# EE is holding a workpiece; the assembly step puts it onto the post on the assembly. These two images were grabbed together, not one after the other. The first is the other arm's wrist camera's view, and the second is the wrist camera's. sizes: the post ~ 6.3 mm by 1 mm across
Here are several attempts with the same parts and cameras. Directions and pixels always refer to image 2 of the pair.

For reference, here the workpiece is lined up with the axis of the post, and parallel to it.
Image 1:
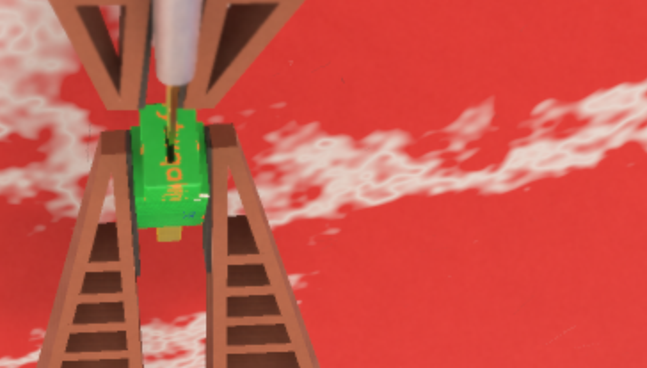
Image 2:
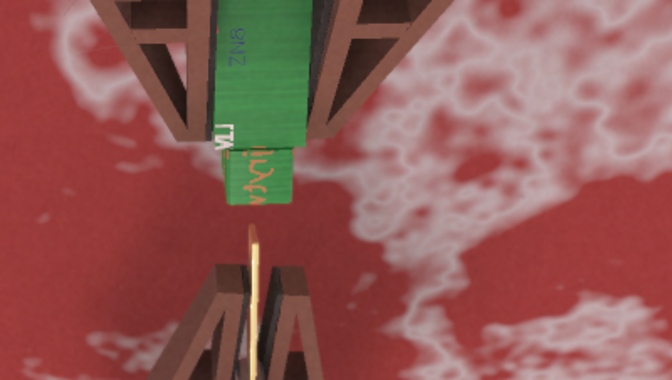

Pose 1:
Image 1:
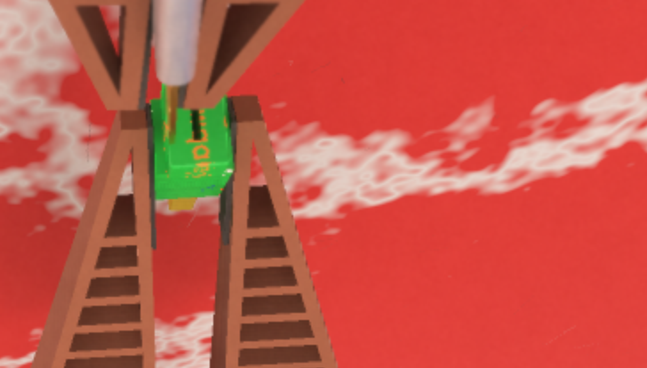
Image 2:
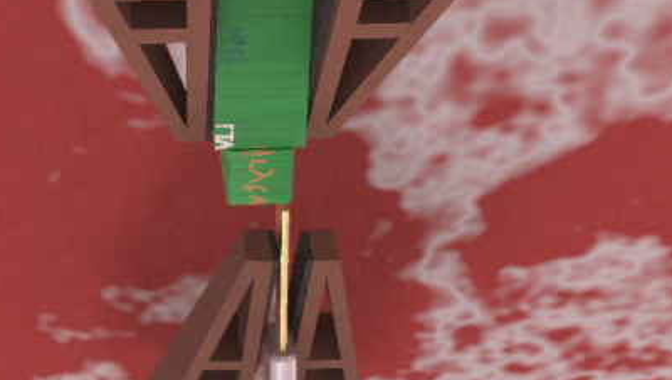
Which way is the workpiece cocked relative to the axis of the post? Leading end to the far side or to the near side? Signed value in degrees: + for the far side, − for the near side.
-5
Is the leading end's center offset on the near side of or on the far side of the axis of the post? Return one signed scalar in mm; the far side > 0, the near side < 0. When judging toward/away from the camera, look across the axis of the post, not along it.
1.0
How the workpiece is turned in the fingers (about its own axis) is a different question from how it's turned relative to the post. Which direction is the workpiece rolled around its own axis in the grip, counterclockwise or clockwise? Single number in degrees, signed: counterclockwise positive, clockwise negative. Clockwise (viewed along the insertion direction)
0
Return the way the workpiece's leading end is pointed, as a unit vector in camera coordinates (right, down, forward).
[0.02, 0.91, 0.42]
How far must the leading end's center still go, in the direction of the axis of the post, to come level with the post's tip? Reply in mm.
2.5 mm

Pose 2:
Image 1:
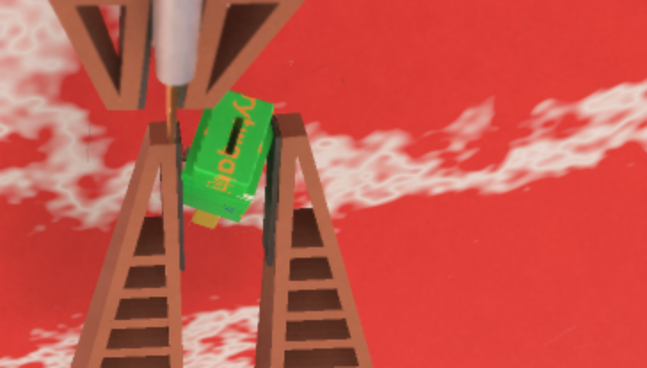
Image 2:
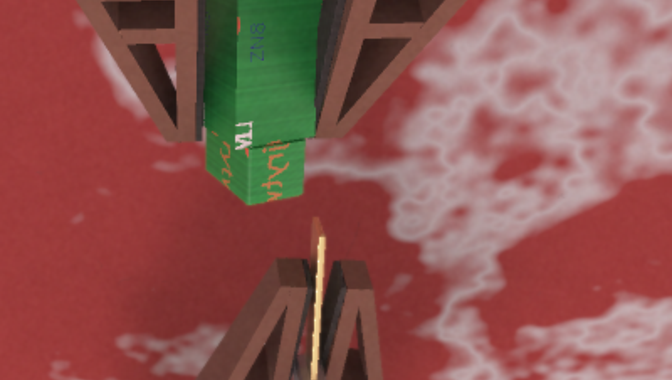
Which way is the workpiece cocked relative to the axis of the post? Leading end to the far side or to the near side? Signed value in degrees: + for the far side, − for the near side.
-3
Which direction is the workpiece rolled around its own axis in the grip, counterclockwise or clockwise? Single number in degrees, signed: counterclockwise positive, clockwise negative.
22
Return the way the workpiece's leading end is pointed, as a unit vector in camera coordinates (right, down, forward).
[0.01, 0.93, 0.37]
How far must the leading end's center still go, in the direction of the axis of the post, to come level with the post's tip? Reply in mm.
7.7 mm

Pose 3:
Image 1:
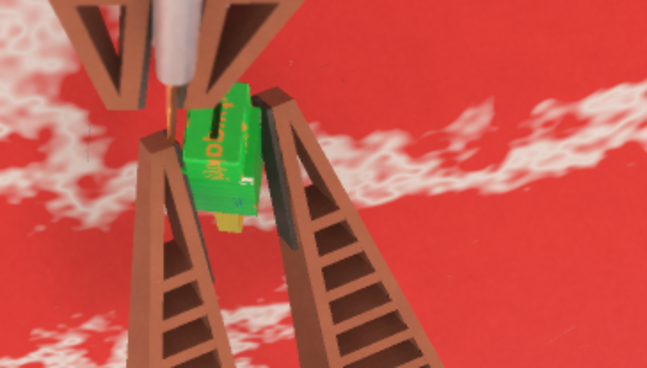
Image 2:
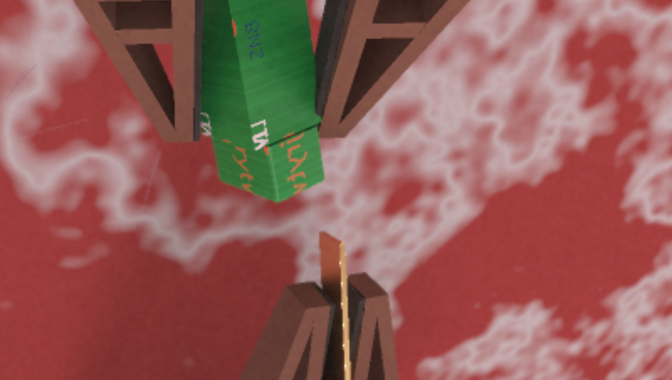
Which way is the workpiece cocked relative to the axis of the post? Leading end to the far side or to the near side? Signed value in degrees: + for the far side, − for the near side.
6
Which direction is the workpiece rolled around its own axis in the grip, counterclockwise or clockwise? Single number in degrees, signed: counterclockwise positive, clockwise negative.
32
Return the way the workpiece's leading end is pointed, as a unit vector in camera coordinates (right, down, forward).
[0.19, 0.92, 0.34]
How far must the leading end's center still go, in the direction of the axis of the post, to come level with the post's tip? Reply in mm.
9.5 mm
